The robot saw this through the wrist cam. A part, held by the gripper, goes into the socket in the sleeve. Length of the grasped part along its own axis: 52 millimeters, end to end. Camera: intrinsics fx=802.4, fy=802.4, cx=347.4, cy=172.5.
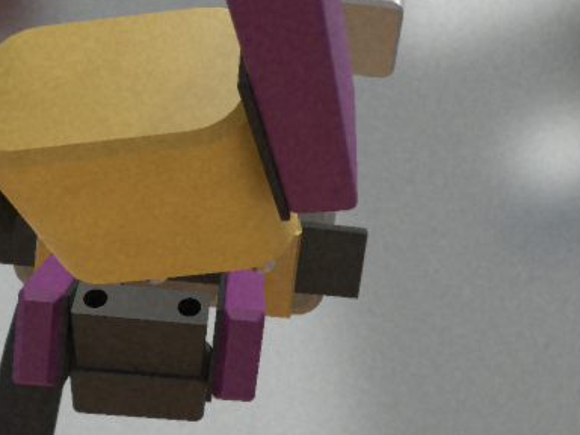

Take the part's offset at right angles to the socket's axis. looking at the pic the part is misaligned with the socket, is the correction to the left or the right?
to the left
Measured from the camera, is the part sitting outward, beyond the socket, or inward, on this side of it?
Inward
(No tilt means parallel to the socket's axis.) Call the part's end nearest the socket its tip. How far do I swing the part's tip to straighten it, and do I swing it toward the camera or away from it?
10°, toward the camera
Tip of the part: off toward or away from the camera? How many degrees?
Away, 10°
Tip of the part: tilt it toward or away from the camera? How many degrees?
Toward, 10°
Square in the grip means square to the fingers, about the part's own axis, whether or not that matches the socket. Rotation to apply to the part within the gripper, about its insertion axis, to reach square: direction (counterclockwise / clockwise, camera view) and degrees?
clockwise, 3°
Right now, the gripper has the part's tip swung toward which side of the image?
Right
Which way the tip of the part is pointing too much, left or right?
It points too much to the right.
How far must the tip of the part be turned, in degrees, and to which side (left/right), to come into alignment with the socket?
17 degrees, left
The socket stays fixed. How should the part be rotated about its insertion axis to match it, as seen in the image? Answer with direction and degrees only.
clockwise 3 degrees
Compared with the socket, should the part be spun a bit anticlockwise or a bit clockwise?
clockwise
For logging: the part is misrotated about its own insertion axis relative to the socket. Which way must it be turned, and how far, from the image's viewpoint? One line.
clockwise 3 degrees
